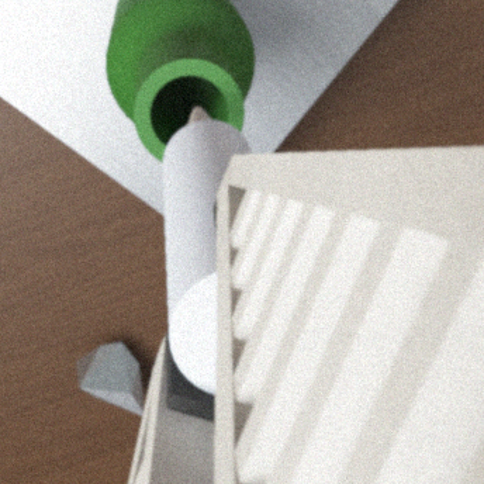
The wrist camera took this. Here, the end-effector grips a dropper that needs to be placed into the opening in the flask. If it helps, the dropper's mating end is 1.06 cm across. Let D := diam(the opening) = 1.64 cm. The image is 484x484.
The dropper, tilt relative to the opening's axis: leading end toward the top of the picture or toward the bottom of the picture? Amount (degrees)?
0°
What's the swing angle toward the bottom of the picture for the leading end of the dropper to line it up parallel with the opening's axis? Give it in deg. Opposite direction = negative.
0
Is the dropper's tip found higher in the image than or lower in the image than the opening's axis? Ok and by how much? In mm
2.3 mm higher
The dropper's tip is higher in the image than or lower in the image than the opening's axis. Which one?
Higher
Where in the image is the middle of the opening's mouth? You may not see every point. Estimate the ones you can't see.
(189, 114)
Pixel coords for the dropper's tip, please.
(198, 112)
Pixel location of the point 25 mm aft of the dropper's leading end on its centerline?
(203, 141)
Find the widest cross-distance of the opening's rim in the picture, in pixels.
79
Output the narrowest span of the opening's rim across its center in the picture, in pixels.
77
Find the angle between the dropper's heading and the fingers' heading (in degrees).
1
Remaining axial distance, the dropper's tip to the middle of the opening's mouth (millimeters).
Unclear from nearly end-on: roughly 0 to 18 mm. A look from the side would help.
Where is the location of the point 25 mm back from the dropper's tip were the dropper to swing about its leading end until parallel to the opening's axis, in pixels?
(204, 140)
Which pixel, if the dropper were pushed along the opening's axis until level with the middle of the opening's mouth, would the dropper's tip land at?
(196, 104)
